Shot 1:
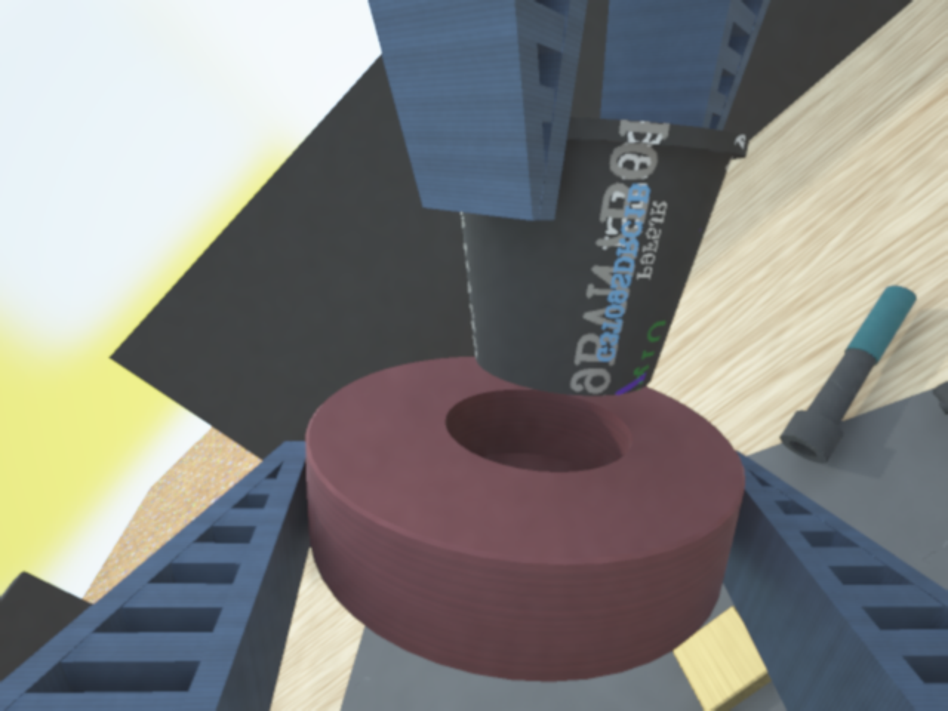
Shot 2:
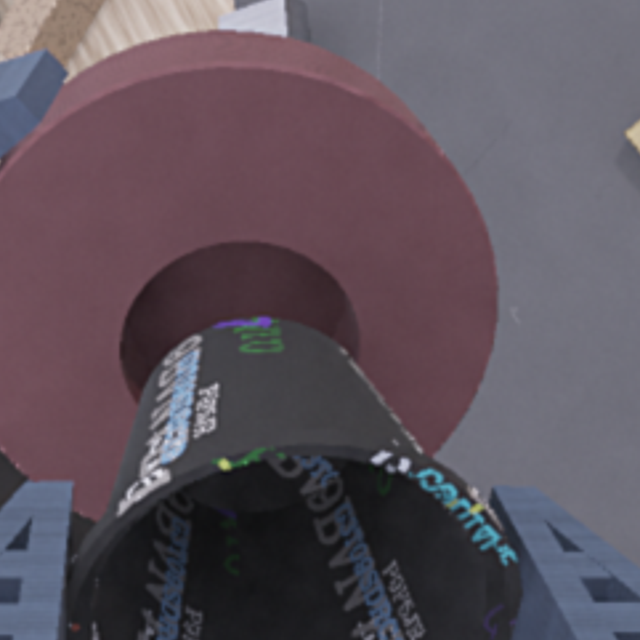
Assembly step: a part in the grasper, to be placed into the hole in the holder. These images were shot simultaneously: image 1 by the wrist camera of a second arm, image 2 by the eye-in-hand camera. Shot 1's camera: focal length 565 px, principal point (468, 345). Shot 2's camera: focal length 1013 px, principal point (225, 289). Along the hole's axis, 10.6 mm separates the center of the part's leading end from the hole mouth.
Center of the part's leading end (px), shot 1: (562, 363)
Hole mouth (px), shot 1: (537, 424)
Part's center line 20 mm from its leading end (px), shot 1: (578, 226)
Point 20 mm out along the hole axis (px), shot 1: (549, 299)
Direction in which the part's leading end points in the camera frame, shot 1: [-0.07, 0.96, 0.29]
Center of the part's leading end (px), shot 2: (254, 420)
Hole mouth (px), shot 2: (240, 351)
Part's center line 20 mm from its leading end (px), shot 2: (275, 541)
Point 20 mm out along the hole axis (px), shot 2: (253, 450)
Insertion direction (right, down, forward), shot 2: [-0.05, -0.44, 0.89]
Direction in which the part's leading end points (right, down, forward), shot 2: [-0.07, -0.44, 0.89]
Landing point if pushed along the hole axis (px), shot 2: (247, 371)
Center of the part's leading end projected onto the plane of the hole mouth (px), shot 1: (555, 427)
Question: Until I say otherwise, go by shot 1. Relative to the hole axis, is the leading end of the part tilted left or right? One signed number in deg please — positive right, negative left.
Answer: -1
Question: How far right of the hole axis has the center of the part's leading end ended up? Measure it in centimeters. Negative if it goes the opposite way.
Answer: +0.3
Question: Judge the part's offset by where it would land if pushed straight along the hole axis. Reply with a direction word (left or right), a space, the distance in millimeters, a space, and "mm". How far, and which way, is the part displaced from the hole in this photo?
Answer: right 3 mm
